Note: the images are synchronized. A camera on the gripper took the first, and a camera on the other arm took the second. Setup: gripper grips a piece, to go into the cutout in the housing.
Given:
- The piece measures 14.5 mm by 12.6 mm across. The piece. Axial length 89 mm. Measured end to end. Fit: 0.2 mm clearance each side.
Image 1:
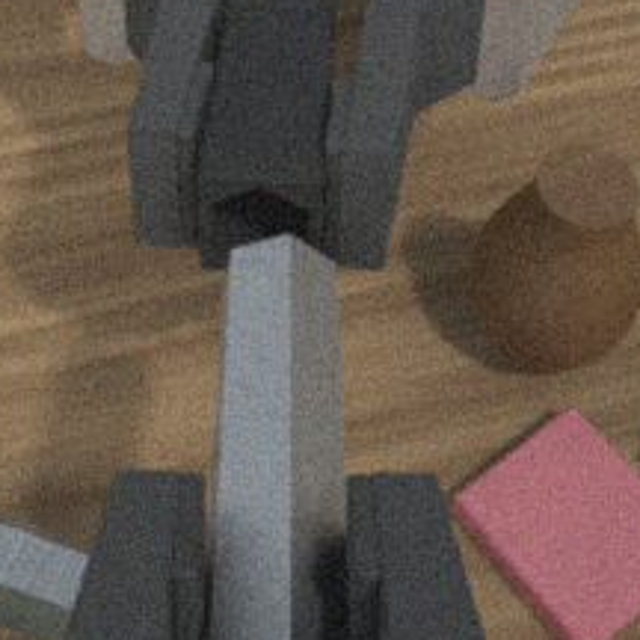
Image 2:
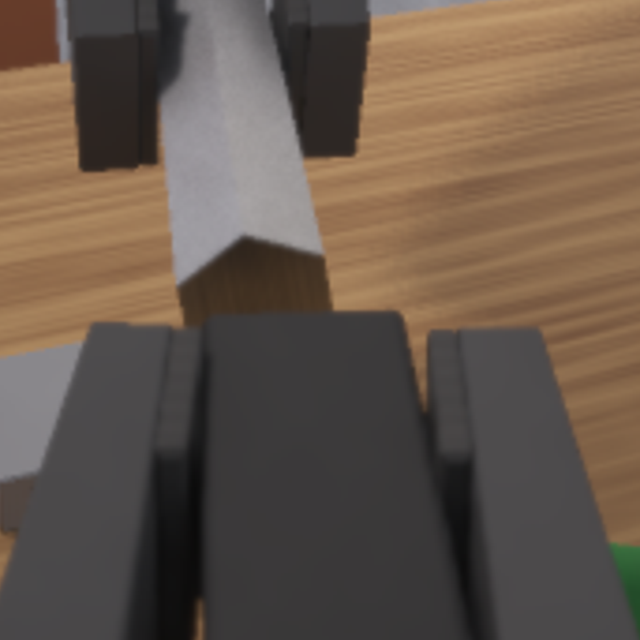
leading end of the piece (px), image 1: [278, 279]
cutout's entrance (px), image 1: [259, 228]
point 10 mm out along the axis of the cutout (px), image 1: [251, 289]
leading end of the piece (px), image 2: [257, 306]
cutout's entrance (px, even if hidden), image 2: [303, 410]
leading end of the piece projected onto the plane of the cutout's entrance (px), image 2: [261, 381]
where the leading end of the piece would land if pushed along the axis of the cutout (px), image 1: [284, 215]
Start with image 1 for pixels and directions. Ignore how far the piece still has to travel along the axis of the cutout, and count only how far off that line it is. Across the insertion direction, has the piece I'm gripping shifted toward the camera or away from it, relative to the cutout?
It has shifted toward the camera.
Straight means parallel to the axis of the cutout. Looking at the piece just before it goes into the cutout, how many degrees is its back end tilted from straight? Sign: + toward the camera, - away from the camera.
+5°
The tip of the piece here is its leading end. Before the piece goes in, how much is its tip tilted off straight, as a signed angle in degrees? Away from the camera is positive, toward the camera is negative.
+5°
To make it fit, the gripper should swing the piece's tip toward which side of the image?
Right
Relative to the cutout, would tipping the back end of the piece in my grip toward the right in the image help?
No
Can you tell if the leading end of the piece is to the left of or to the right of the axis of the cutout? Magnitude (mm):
right, 3 mm
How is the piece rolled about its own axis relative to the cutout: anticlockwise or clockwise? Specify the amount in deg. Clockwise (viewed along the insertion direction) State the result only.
clockwise, 10°
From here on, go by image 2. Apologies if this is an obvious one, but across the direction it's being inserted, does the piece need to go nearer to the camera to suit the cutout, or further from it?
further
